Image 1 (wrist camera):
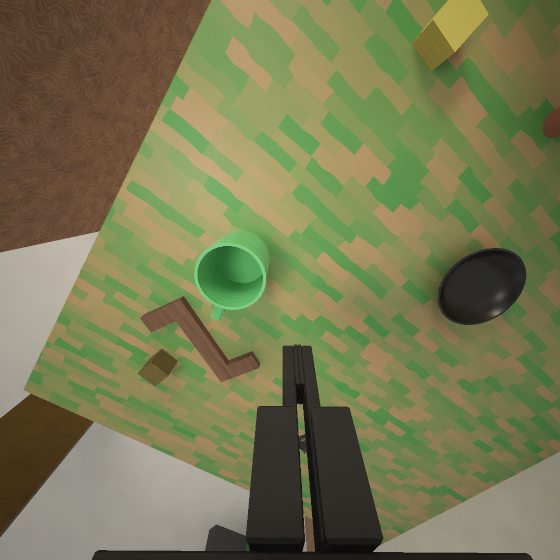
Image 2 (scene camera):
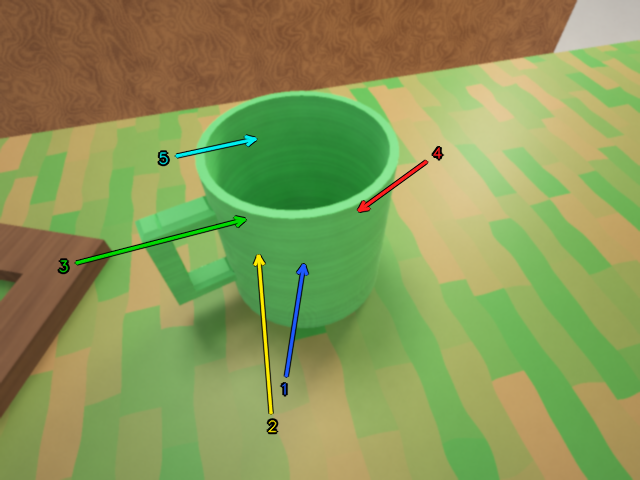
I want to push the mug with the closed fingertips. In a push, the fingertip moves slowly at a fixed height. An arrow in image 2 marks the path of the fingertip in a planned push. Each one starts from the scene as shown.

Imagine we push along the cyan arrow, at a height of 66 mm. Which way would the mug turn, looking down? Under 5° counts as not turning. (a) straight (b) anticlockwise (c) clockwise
c

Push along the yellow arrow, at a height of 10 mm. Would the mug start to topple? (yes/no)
no

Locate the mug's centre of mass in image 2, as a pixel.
(292, 226)
